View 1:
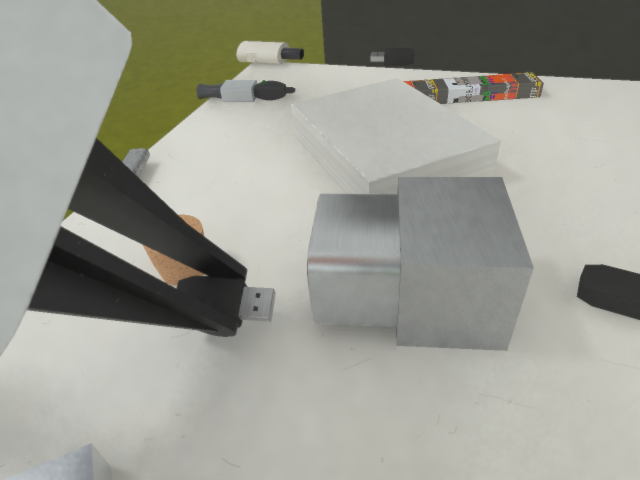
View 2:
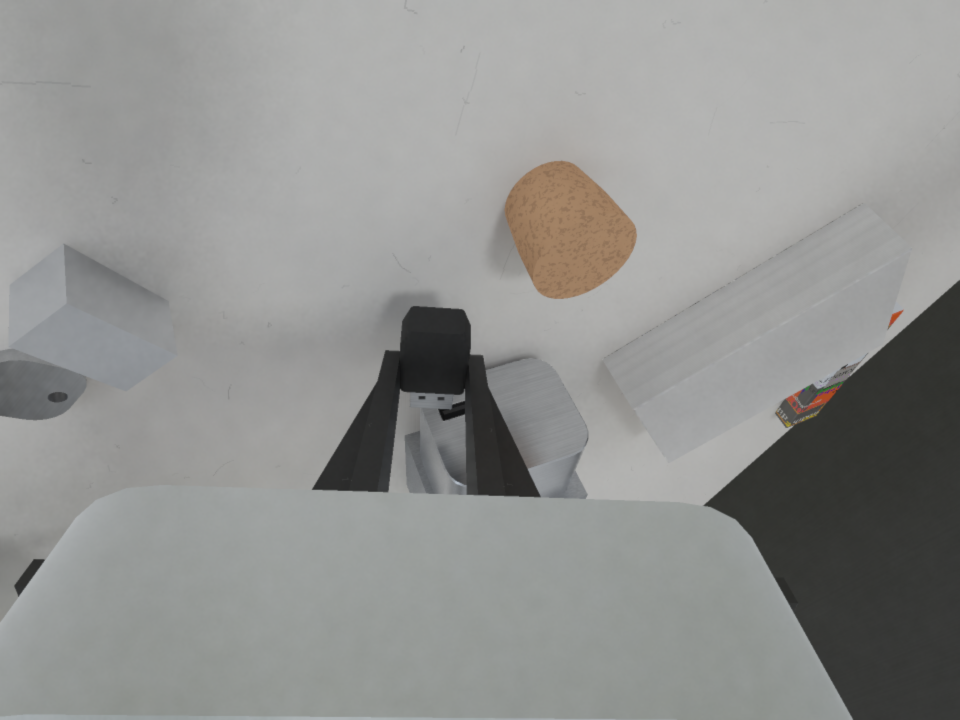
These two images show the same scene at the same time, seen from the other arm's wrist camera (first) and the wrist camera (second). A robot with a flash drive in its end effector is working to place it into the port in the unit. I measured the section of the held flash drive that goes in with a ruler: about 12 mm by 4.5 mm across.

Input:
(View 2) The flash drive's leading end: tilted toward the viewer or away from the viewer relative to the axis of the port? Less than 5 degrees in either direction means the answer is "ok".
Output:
ok
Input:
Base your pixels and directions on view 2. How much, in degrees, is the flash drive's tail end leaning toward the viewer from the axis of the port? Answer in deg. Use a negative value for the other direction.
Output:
1
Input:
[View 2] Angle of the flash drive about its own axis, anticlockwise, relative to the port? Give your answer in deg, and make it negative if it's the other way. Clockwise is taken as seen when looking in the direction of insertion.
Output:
-22
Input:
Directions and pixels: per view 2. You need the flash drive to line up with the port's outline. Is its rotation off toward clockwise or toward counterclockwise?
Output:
It's off toward clockwise.
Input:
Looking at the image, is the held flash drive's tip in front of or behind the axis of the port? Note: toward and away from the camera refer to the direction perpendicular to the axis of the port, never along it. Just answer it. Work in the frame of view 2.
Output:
in front
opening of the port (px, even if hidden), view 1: (315, 291)
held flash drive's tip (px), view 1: (272, 305)
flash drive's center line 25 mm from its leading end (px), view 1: (209, 300)
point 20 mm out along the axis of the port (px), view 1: (265, 290)
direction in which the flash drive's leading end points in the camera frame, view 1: [0.99, 0.05, -0.12]
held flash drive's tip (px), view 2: (431, 402)
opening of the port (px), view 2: (458, 409)
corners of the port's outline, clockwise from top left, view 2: (437, 408), (474, 397), (479, 410), (442, 421)
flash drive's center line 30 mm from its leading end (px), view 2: (435, 339)
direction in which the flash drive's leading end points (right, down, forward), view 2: [-0.10, 0.58, 0.81]
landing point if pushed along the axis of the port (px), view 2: (430, 427)
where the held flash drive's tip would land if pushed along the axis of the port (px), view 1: (311, 306)
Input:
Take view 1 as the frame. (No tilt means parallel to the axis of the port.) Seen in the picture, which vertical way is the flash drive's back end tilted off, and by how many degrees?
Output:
Up, 2°
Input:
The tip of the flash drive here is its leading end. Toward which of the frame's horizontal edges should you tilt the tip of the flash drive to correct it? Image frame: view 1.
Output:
Toward the top edge
